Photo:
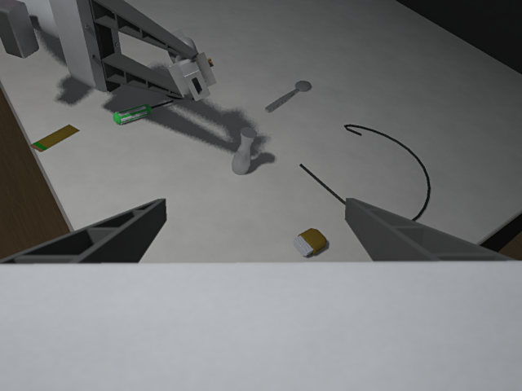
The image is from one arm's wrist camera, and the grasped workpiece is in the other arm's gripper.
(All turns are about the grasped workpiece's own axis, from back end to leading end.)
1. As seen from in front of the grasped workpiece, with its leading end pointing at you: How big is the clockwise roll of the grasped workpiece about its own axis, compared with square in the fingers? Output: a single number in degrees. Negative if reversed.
-21.2

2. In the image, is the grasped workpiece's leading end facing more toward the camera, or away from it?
Toward
